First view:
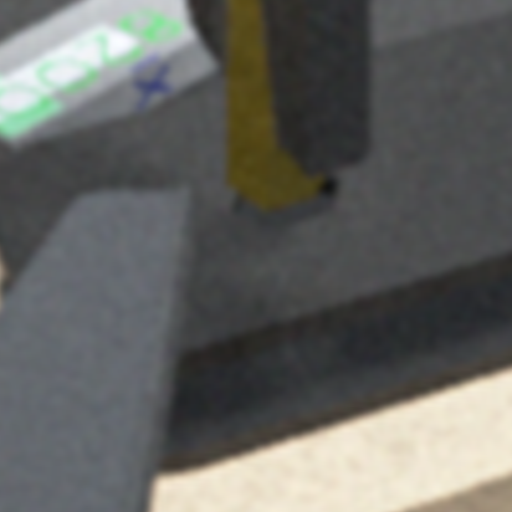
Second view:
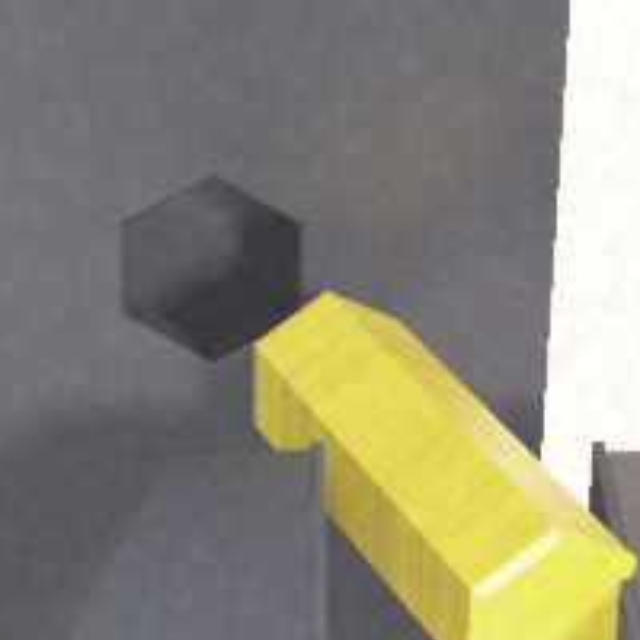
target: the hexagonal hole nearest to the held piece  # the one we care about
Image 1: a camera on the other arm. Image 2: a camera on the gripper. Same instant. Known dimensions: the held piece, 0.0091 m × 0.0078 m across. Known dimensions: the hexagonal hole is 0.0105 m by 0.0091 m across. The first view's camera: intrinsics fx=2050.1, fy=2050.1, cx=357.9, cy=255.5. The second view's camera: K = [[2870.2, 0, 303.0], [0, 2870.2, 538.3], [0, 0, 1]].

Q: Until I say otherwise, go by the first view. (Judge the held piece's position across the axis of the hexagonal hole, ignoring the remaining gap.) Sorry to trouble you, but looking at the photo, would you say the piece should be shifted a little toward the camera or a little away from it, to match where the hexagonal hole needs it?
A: away
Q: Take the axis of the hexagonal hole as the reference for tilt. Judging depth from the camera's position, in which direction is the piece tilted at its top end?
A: Toward the camera's position
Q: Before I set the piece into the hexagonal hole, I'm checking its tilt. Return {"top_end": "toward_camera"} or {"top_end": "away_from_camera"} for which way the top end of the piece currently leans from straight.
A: {"top_end": "toward_camera"}
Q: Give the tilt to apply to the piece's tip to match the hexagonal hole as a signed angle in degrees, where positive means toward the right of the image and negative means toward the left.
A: +6°
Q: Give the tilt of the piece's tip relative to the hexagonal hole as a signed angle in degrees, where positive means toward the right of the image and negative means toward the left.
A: -6°
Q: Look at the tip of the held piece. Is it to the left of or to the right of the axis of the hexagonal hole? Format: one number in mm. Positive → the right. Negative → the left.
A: -0.7
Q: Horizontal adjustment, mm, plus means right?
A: 0.7 mm
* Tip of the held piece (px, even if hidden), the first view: [273, 174]
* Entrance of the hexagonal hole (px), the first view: [284, 193]
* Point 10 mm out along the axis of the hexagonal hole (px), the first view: [273, 97]
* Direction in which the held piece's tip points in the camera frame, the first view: [-0.06, 0.57, 0.82]
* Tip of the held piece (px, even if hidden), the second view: [323, 368]
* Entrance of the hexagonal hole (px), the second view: [213, 274]
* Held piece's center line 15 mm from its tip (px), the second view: [442, 498]
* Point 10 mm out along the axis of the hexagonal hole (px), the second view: [207, 354]
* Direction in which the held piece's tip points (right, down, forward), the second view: [-0.37, -0.45, 0.81]
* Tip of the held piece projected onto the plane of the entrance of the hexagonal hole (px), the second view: [322, 319]
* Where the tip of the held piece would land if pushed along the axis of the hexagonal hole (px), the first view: [280, 233]
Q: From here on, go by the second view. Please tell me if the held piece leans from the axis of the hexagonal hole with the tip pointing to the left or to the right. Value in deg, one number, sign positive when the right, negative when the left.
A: -21
